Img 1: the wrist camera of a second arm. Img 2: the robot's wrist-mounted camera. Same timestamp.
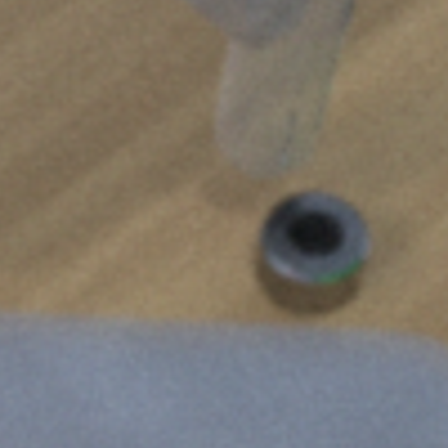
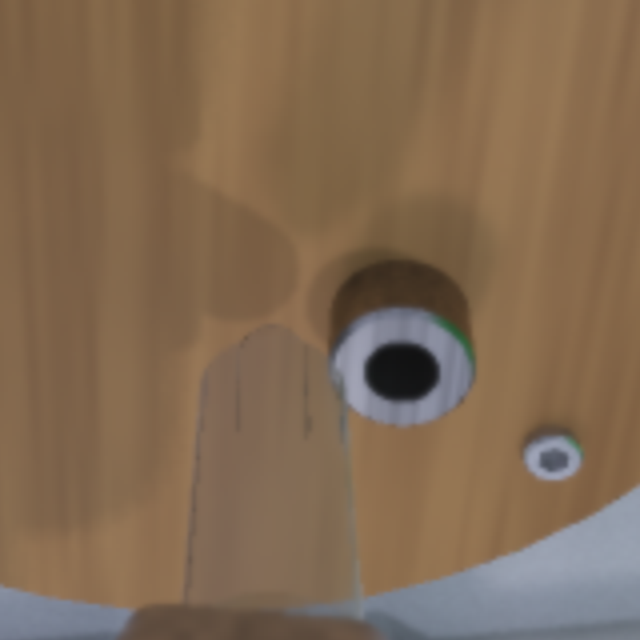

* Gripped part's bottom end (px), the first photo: (258, 164)
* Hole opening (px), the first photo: (315, 233)
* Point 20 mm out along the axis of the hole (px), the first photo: (341, 92)
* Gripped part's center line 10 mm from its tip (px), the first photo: (273, 99)
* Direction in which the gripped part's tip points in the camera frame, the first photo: [-0.08, 0.45, 0.89]
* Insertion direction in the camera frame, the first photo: [-0.03, 0.49, 0.87]
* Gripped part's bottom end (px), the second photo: (272, 345)
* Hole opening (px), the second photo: (401, 372)
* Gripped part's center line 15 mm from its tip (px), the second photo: (271, 519)
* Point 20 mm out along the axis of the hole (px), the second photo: (411, 625)
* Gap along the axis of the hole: 0.3 mm
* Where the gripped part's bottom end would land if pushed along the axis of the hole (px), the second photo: (272, 343)
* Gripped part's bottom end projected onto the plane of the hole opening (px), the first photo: (258, 165)
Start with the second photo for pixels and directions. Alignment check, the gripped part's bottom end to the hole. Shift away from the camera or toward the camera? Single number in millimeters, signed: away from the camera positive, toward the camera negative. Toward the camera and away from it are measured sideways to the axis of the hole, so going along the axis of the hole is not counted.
1.8
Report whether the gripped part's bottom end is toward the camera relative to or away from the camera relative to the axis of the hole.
Toward
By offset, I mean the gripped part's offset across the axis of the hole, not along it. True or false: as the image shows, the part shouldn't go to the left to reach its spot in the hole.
True
